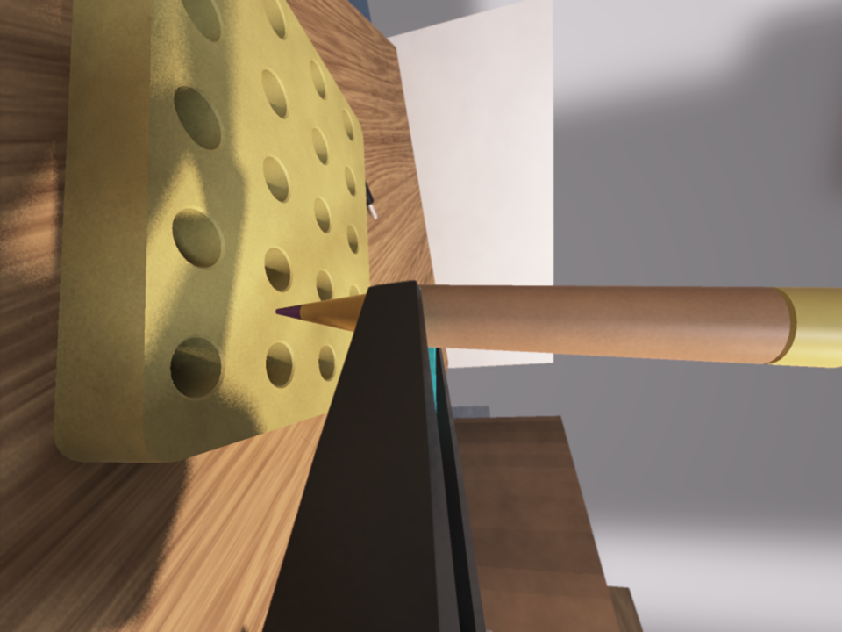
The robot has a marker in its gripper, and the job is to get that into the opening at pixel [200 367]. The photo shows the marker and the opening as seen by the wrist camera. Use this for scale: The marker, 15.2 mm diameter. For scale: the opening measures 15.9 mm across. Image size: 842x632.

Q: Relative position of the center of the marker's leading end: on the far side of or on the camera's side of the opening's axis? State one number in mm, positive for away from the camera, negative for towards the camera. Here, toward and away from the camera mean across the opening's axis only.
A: 8
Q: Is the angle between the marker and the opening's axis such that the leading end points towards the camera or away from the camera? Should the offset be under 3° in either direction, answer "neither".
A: neither
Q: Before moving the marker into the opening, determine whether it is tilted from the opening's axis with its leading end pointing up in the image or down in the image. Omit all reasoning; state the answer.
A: Up
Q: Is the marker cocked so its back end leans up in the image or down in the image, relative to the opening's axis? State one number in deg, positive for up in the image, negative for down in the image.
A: -7
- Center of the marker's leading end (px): (277, 311)
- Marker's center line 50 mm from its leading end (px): (460, 316)
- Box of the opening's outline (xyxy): [173, 337, 223, 398]
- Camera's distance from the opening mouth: 10.9 cm
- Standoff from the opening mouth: 19 mm
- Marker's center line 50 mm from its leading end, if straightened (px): (460, 293)
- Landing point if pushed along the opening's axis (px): (219, 317)
